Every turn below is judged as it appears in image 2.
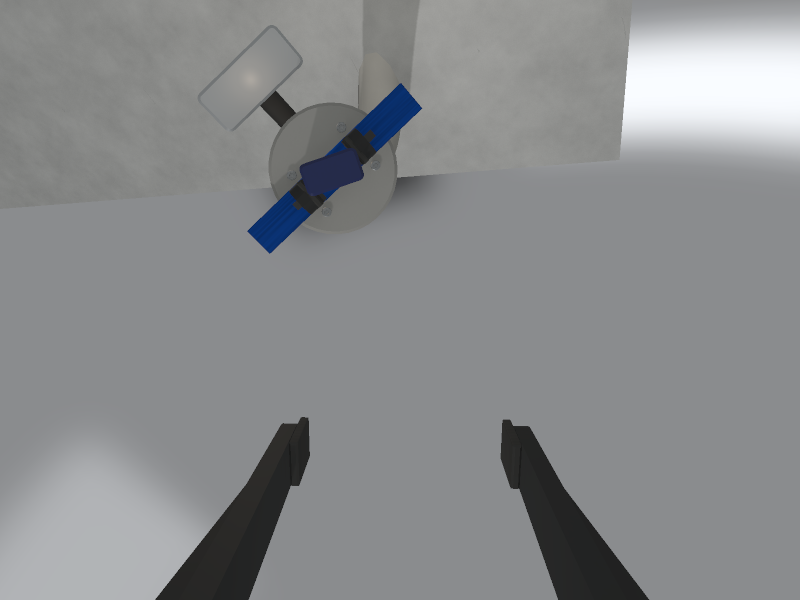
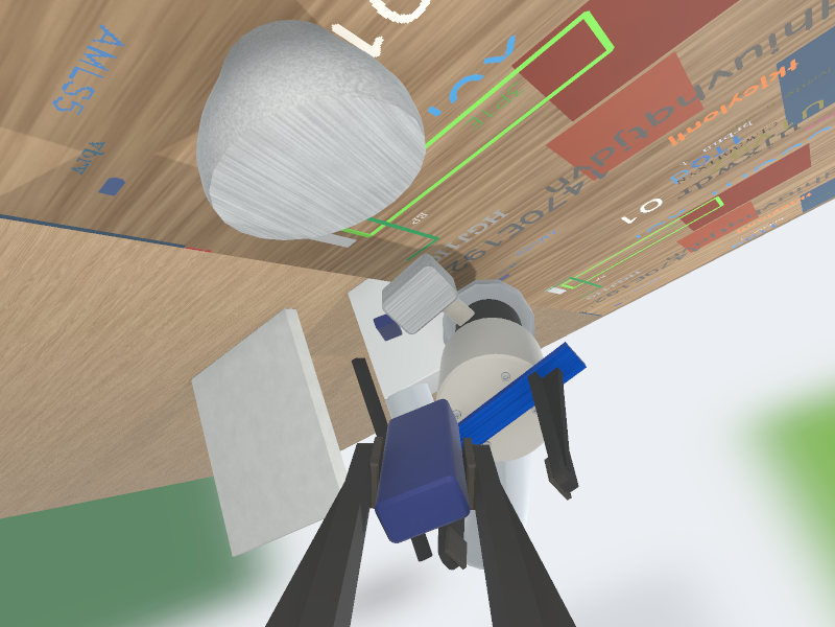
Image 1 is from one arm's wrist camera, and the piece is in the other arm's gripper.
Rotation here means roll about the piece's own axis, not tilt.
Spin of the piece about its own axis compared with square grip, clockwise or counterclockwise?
counterclockwise
